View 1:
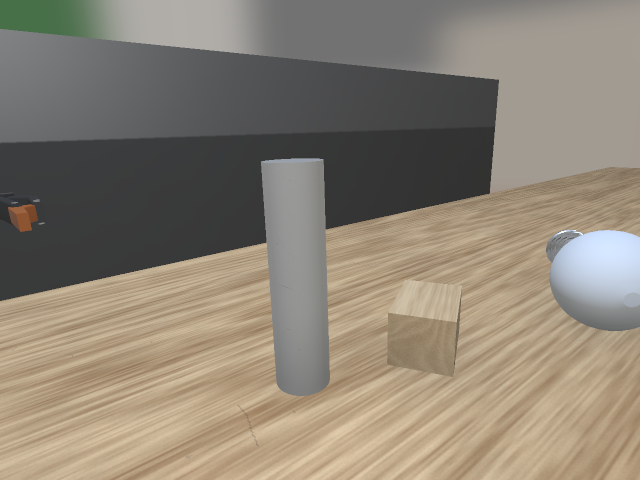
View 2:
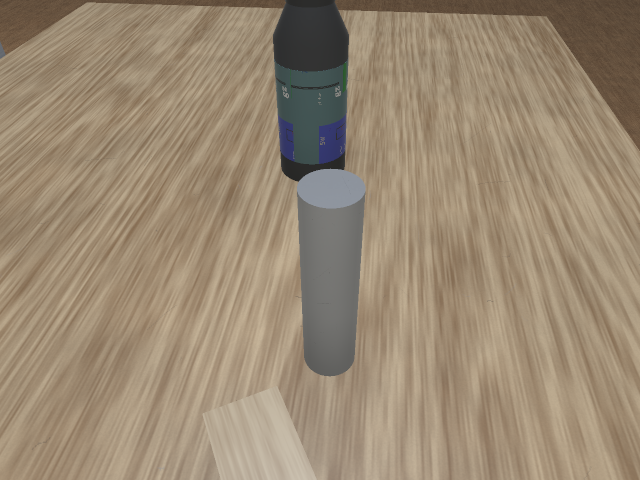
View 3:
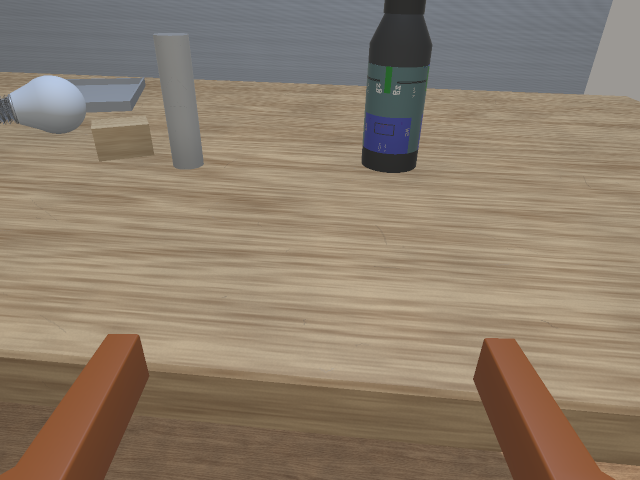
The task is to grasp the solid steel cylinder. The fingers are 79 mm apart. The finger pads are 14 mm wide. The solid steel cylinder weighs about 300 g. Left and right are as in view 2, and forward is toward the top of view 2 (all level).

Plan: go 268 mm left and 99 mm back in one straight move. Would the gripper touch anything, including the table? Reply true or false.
false
